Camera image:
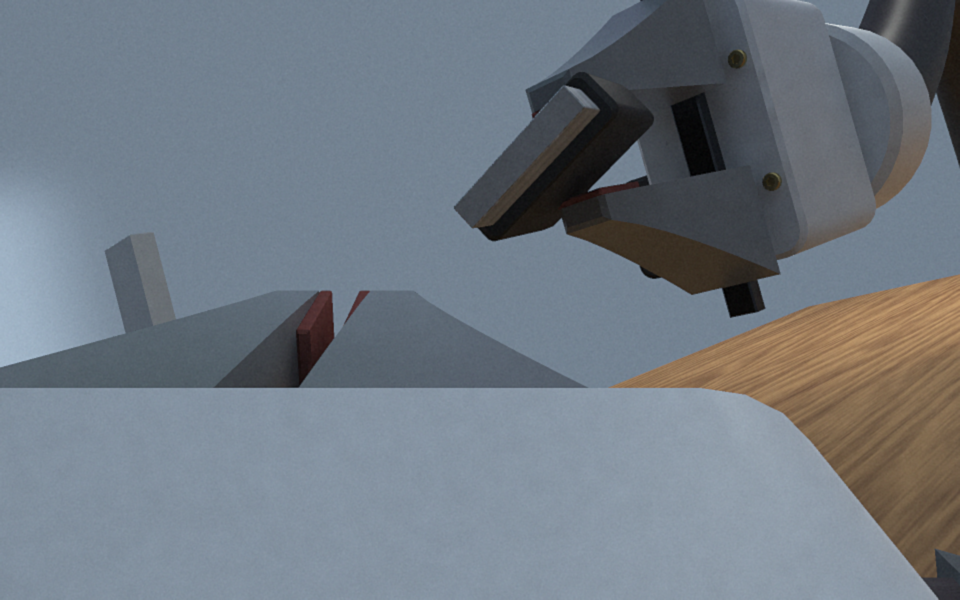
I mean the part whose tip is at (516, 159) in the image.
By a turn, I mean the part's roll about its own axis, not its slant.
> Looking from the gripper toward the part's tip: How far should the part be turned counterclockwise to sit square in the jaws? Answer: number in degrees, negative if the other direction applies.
28
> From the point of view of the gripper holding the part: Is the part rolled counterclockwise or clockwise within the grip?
Clockwise
